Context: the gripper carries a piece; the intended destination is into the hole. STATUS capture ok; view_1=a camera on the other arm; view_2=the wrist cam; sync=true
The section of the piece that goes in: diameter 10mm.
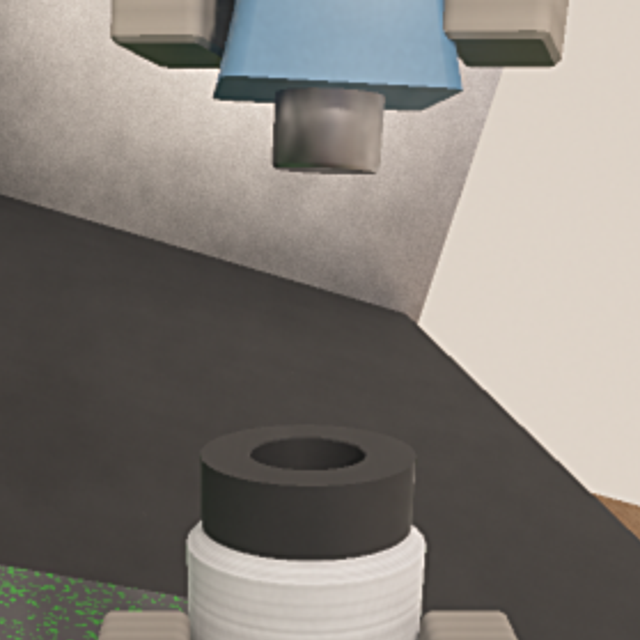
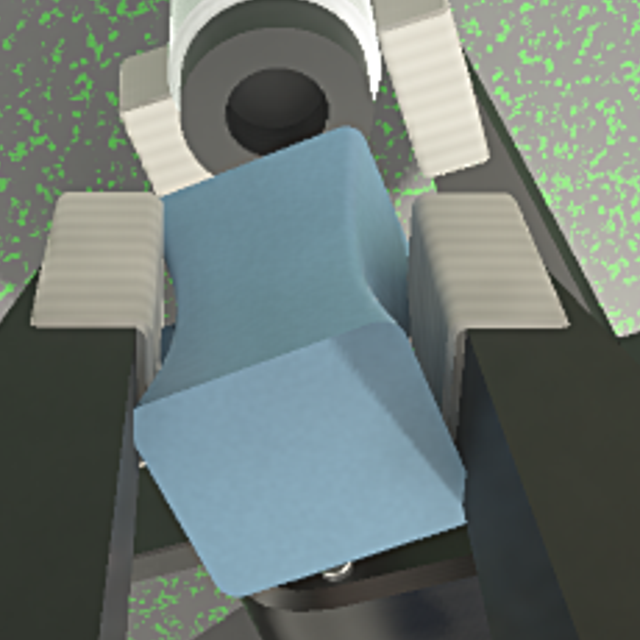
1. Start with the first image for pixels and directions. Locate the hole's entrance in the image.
[307, 453]
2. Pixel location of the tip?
[325, 170]
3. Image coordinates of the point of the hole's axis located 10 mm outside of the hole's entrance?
[310, 350]
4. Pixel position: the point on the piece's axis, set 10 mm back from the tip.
[332, 49]
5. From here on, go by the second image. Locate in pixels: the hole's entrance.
[276, 114]
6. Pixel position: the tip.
[284, 218]
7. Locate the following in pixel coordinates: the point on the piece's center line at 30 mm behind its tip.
[300, 405]
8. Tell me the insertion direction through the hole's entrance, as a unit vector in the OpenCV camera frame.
[-0.02, -0.61, 0.79]
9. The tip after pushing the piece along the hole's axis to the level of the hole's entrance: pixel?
[275, 81]
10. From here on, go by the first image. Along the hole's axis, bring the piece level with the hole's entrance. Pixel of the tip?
[317, 441]
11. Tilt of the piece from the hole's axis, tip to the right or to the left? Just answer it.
Left
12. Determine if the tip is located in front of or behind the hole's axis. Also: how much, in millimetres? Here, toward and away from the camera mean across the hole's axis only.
Behind, 4 mm
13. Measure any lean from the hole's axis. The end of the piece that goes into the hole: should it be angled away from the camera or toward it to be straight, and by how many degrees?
Away from the camera, 7°
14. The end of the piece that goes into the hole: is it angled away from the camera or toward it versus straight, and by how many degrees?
Toward the camera, 7°
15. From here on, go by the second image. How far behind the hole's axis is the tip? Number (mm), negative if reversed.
-4
